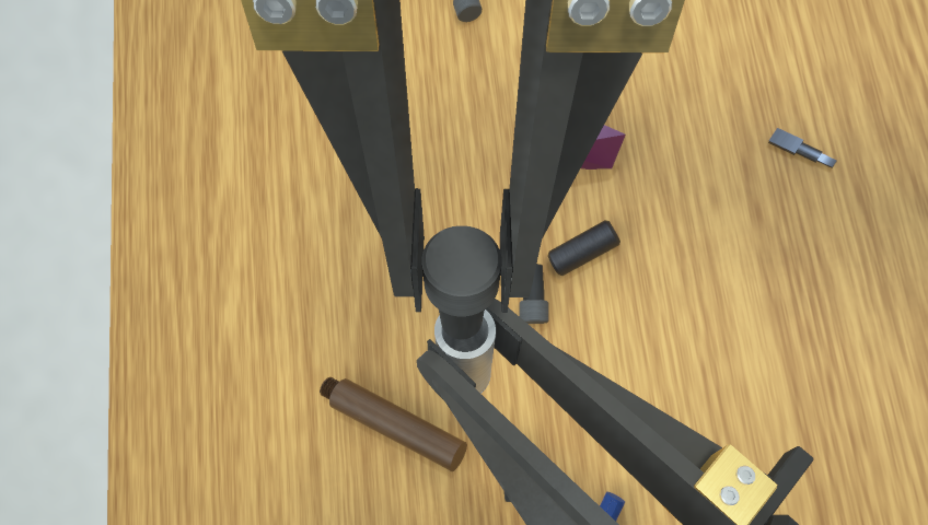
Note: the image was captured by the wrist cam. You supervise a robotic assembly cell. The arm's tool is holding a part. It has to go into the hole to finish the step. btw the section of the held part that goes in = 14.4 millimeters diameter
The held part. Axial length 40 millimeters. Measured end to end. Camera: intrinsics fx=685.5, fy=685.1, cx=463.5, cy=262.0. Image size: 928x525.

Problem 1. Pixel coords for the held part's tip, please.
[461, 320]

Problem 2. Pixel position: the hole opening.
[465, 330]

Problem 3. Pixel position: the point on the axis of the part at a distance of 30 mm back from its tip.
[461, 275]

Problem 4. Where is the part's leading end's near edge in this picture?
[461, 339]

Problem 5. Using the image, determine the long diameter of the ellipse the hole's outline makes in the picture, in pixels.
47 px

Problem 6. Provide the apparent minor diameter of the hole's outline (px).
43 px

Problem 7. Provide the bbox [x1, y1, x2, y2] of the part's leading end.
[440, 301, 482, 339]

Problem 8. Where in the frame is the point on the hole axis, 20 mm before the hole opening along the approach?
[465, 303]

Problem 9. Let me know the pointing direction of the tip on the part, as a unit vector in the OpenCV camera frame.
[-0.01, 0.46, 0.89]

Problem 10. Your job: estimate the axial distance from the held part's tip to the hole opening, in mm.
13.0 mm

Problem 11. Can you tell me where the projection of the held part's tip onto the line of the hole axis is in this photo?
[465, 313]

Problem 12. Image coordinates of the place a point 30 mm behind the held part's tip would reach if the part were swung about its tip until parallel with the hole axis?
[461, 273]

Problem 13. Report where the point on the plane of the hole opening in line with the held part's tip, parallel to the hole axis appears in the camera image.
[461, 336]

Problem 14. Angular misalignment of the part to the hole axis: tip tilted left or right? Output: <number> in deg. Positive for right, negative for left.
0

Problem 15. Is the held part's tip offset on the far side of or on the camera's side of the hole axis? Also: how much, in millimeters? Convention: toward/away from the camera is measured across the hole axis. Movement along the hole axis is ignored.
camera's side, 2.3 mm

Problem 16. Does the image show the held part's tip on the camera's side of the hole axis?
yes
